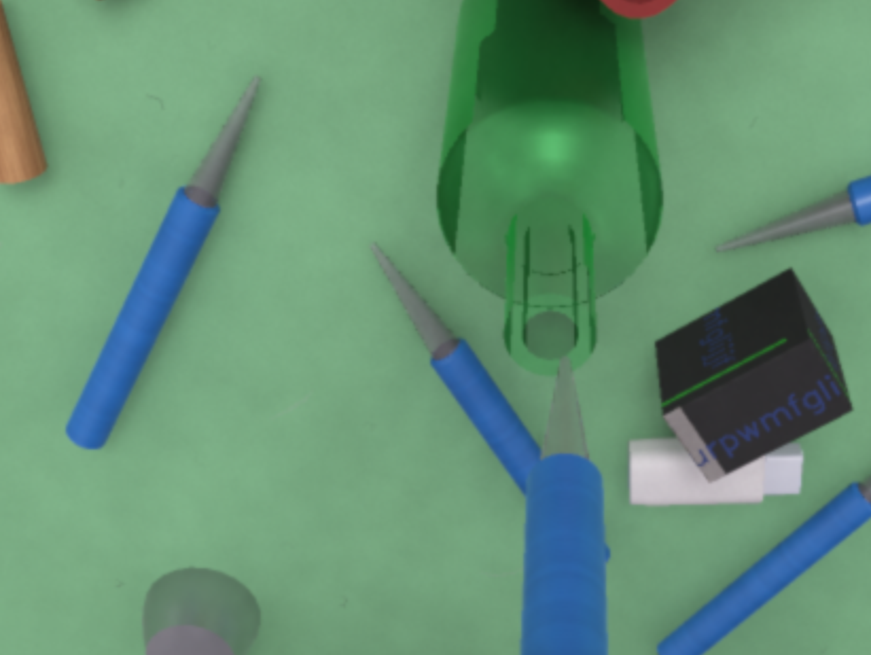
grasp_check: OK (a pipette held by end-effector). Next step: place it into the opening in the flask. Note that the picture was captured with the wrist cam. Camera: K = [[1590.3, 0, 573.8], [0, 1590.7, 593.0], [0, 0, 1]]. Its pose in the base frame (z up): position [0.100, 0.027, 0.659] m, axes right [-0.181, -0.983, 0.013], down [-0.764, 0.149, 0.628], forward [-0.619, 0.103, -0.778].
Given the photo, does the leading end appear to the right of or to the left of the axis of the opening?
Right

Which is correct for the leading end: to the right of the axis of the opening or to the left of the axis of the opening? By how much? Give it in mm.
Right, 2.2 mm

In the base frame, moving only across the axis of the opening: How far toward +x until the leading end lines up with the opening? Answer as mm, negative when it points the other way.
2.4

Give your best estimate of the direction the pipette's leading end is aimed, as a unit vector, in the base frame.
[-0.01, -0.01, -1.00]

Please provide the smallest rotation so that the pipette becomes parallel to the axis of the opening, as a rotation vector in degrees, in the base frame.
[1, 0, 0]

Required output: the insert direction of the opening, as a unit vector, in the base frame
[0.00, 0.00, -1.00]

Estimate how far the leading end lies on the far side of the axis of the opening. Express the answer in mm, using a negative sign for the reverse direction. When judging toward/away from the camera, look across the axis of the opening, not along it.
2.1

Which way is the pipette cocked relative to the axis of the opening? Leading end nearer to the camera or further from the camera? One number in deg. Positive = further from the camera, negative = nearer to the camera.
0
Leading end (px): [565, 360]
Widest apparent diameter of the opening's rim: 56 px
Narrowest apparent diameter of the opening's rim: 49 px
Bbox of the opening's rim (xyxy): [522, 310, 578, 359]
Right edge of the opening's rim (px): [578, 335]
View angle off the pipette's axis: 30 deg

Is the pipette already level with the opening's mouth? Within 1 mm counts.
No
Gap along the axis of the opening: 3.8 mm
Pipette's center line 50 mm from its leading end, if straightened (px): [568, 565]
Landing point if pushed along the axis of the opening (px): [565, 347]
